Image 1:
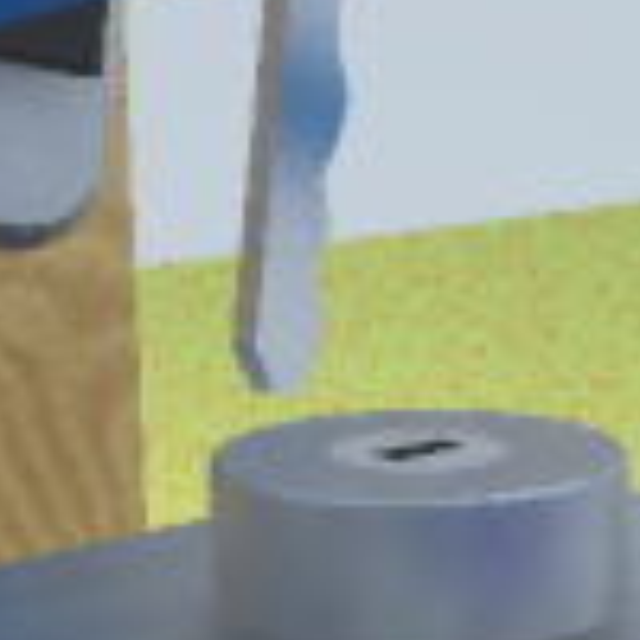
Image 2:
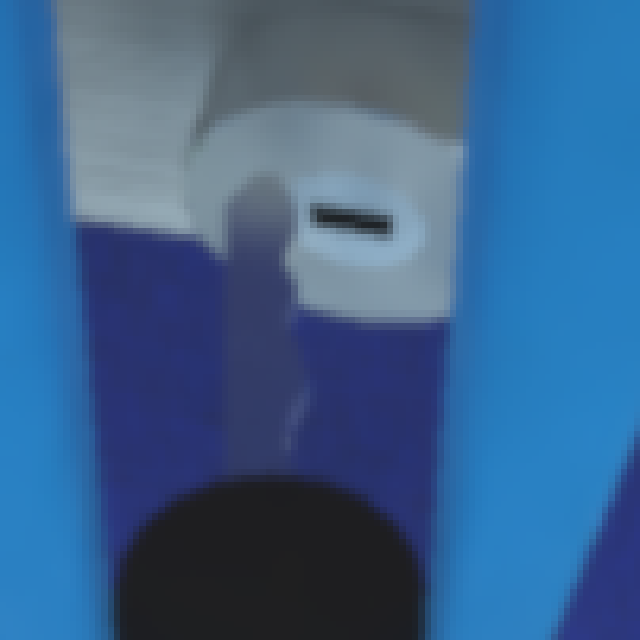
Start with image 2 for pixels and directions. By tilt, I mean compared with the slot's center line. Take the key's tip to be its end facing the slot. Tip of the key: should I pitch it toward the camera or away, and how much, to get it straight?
Toward, 6°

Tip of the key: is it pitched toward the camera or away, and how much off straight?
Away, 6°

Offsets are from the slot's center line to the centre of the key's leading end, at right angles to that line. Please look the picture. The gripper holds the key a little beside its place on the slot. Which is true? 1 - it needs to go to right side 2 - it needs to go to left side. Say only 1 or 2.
1

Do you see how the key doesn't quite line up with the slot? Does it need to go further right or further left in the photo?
It needs to go further right.

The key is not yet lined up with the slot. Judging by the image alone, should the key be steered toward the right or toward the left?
Toward the right

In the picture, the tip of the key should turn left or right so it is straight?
right

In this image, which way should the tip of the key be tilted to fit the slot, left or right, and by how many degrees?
Right, 12 degrees

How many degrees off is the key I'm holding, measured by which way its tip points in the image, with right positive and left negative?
-12°

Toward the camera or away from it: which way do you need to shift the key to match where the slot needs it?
Away

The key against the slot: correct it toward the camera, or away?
away
